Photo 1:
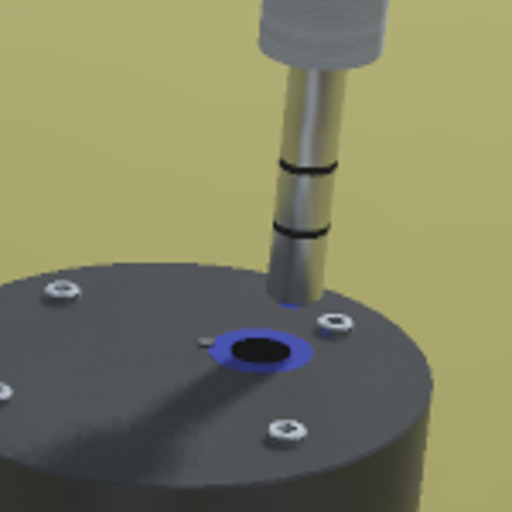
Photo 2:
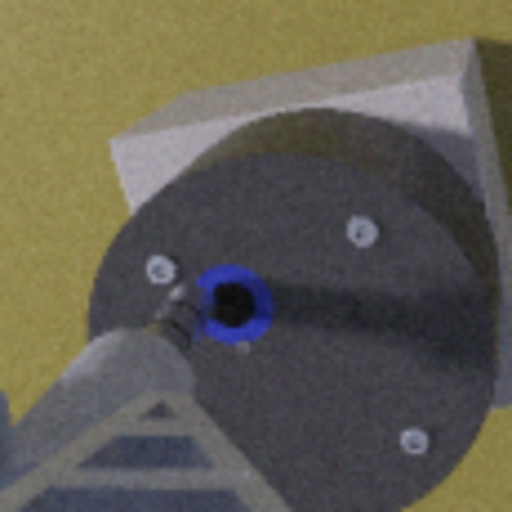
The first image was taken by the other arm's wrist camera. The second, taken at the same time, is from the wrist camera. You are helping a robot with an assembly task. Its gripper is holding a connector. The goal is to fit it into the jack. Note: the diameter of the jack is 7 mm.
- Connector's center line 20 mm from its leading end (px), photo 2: [157, 354]
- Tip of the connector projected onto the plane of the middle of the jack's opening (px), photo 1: [289, 342]
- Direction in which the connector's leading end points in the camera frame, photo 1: [0.01, 0.80, 0.60]
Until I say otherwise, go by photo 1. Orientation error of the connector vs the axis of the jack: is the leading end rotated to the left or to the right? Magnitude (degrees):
1° left
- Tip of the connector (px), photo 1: [293, 299]
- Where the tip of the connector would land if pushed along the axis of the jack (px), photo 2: [204, 290]
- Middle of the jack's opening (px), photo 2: [231, 305]
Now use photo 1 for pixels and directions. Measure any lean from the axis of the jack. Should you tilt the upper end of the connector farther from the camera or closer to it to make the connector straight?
farther
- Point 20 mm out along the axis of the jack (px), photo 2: [194, 359]
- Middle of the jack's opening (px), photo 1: [260, 350]
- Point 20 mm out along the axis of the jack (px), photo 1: [272, 184]
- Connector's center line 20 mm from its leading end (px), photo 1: [311, 134]
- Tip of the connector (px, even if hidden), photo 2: [194, 303]
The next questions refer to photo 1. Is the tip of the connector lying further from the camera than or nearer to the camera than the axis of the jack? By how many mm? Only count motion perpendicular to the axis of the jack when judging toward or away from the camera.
3 mm further
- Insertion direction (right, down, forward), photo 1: [0.02, 0.84, 0.55]
